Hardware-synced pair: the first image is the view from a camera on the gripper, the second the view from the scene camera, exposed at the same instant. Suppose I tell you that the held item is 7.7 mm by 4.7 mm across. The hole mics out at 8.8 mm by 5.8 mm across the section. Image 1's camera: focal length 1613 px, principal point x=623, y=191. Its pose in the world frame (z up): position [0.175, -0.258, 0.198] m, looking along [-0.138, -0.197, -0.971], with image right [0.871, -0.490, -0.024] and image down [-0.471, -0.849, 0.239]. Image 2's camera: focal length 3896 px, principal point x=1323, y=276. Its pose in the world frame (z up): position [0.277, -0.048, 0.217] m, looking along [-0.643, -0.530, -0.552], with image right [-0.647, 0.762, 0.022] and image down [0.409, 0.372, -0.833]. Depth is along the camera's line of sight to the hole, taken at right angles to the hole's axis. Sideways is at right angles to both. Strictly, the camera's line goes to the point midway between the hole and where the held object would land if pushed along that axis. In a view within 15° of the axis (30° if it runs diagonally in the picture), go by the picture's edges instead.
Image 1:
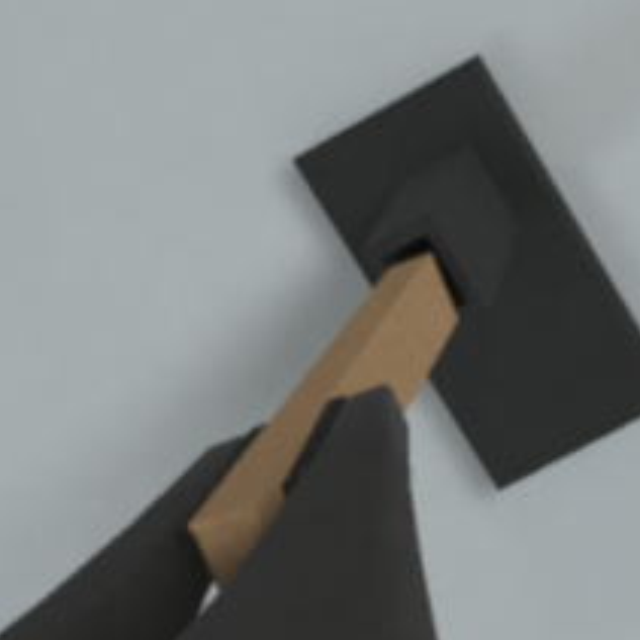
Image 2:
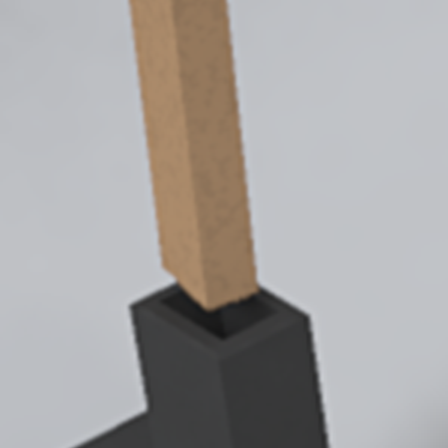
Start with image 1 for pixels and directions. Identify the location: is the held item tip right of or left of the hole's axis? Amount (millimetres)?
Right, 0.6 mm
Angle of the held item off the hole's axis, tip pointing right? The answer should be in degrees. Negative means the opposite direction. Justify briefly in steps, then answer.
Tip at x=425, y=292
30 mm back along its center line: x=363, y=384
If it were straight, that would be at x=376, y=394
The difference has a component of 15.3 px left
At about 11.36 px/mm, that's 15.3 / 11.36 = 1.3 mm
Its rear end leans asin(1.3 / 30) = 2° that way, so its tip points right
Final answer: 2
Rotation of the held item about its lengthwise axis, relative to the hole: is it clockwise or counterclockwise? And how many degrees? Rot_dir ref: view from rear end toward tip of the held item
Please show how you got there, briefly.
Across its tip, its midline runs from x=412, y=263 to x=437, y=320
Matched to the hole, that would run from x=408, y=265 to x=440, y=318
So it's rolled about 8° clockwise
Final answer: Clockwise, 8°
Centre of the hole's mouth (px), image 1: x=424, y=281
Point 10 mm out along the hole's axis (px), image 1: x=410, y=309
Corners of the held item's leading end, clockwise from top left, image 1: x=397, y=269, x=428, y=257, x=452, y=315, x=421, y=326
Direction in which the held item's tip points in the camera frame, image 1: [0.06, -0.21, 0.98]
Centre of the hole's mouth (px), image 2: x=218, y=306
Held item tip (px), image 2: x=210, y=283
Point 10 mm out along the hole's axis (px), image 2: x=202, y=205
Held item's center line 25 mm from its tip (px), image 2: x=180, y=26
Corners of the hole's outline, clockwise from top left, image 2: x=157, y=300, x=215, y=272, x=279, y=312, x=222, y=341
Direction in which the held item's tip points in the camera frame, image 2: [-0.07, 0.82, 0.56]
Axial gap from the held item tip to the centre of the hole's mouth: 1.9 mm
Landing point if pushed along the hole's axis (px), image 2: x=213, y=303
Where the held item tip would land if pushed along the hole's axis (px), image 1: x=427, y=286
